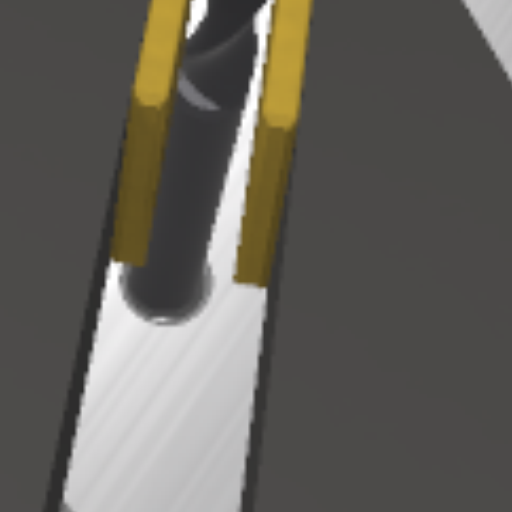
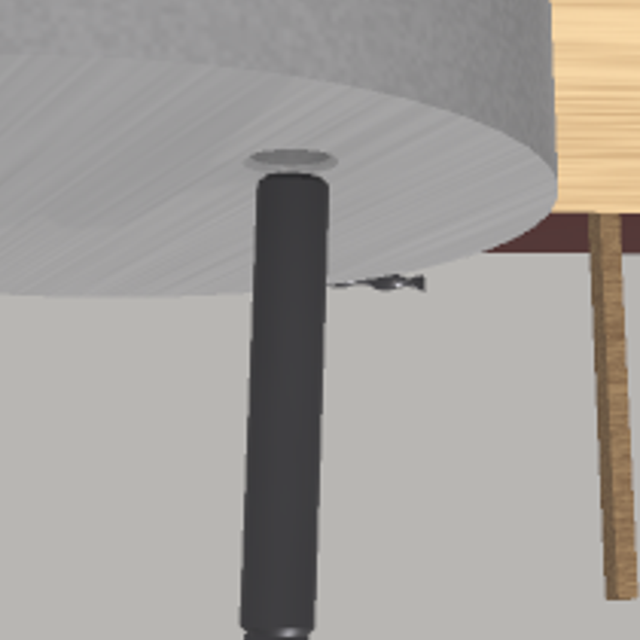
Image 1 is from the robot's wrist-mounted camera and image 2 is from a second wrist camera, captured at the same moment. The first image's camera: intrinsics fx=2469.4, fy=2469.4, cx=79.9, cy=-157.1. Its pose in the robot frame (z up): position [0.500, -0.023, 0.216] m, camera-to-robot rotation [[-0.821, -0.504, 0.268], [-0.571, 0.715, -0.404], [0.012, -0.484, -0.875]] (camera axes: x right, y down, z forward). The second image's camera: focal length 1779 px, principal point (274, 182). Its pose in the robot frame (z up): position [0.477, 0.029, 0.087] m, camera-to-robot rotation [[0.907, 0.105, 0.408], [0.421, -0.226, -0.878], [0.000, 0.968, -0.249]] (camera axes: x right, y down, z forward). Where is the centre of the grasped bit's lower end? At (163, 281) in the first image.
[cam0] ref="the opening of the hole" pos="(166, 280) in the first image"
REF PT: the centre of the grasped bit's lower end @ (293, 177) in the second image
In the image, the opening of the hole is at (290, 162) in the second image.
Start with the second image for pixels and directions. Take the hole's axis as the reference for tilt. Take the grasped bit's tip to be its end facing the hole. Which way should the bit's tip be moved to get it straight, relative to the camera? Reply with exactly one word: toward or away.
away
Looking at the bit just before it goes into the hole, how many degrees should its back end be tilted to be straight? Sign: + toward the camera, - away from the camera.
+5°
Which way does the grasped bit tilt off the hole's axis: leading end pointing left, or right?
right
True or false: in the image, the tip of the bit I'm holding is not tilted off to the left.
True
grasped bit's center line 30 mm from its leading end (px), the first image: (211, 70)
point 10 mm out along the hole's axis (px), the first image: (172, 229)
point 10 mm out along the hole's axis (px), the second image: (290, 312)
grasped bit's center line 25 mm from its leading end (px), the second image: (279, 570)
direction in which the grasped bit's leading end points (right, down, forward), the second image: [0.04, -0.98, 0.17]
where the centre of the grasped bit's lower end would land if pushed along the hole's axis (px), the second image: (293, 160)
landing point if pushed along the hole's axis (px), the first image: (162, 287)
